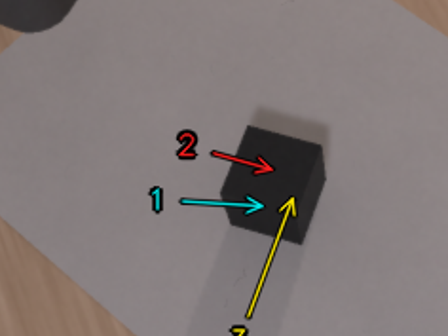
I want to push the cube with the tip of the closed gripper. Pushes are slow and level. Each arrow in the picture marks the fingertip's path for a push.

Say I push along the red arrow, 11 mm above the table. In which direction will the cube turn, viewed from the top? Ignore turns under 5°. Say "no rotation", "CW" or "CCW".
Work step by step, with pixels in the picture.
The push goes from [213, 153] to [271, 169].
In the picture, it goes mostly right.
The center of mass is at [275, 185]. Projected to the push's height, it's at [276, 192].
The push's line passes above the center of mass.
Pushing right, above the center of mass, turns it clockwise.
Answer: CW
